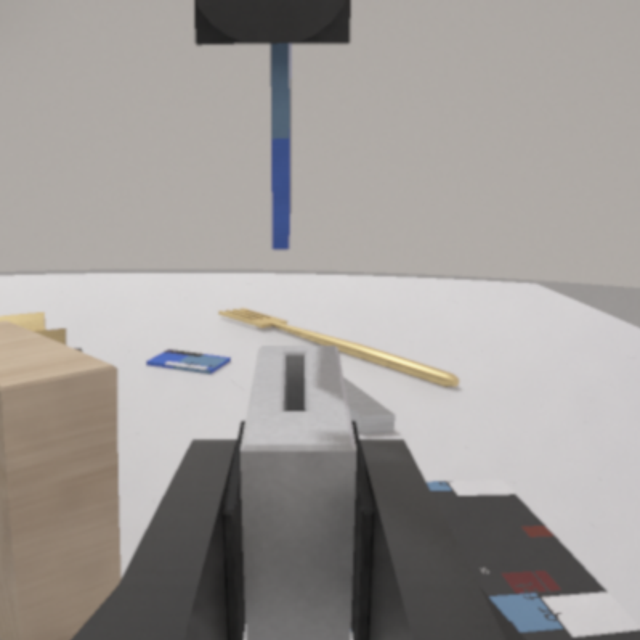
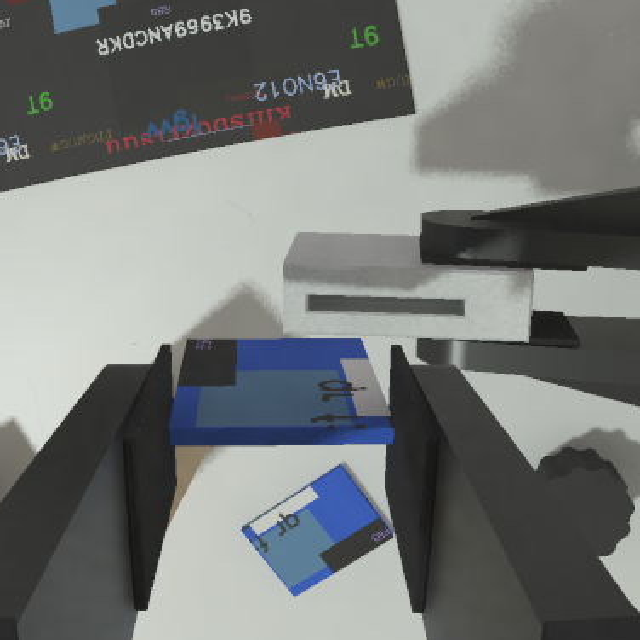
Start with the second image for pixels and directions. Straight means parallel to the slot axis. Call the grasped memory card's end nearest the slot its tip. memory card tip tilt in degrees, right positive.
-8
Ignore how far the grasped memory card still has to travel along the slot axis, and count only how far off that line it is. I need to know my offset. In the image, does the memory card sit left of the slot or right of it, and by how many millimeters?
Left of it, 15.3 mm
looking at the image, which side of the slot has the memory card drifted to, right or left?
left
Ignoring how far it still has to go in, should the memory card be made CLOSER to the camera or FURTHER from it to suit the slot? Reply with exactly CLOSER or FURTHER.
CLOSER
